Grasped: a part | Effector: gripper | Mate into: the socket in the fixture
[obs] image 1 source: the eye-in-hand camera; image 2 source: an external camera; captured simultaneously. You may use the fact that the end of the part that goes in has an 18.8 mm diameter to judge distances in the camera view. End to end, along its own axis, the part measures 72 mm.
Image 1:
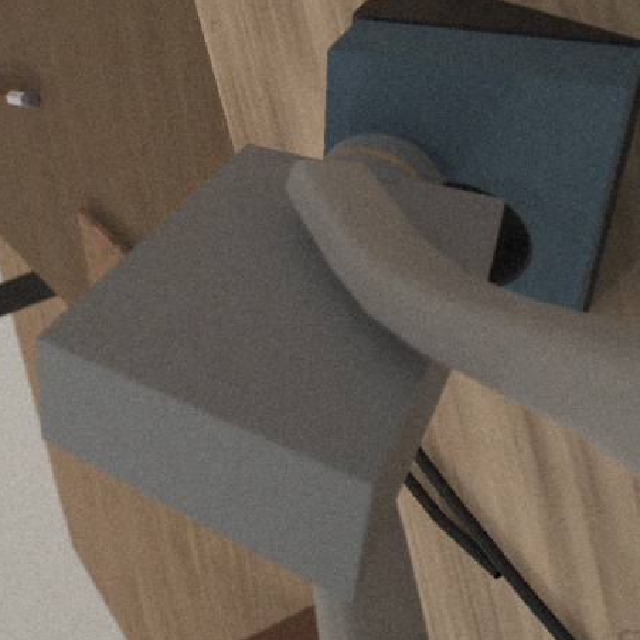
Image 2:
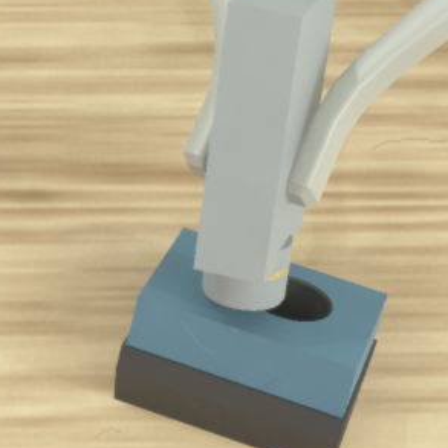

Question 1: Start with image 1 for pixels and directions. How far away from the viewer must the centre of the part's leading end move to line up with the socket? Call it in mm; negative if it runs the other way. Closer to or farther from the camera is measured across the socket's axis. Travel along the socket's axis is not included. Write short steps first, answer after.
Image 1: leading end at (380, 183), socket at (456, 236)
Image 2: leading end at (242, 293), socket at (288, 297)
Let g be the gap along the axis, d the offset away from image 1's camera, and s the offset to the right in image 1
s ≈ -13.5 mm
In image 1 it looks -2.7 mm out along the axis: 0.61 g + 0.79 d + 0.06 s = -2.7
In image 2 it looks -1.9 mm out along the axis: 0.88 g - 0.19 d + 0.43 s = -1.9
Solving: g = 3.4 mm, d = -5.0 mm
=> 5.0
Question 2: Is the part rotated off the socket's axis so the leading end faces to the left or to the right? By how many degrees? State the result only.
0°
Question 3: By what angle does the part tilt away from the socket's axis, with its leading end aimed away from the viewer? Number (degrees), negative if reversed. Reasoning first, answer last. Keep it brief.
Leading end at (380, 183)
50 mm back along its center line: (261, 346)
If it were straight, that would be at (242, 375)
The difference has a component of 32.0 px toward the viewer
At about 5.04 px/mm, that's 32.0 / 5.04 = 6.3 mm
Its rear end leans asin(6.3 / 50) = 7° that way, so its leading end points away from the viewer
=> 7
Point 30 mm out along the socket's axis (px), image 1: (392, 348)
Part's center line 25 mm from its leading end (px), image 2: (257, 191)
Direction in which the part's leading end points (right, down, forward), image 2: [-0.09, 0.92, 0.38]
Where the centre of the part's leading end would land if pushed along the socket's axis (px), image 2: (239, 305)
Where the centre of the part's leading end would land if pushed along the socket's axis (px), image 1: (387, 174)
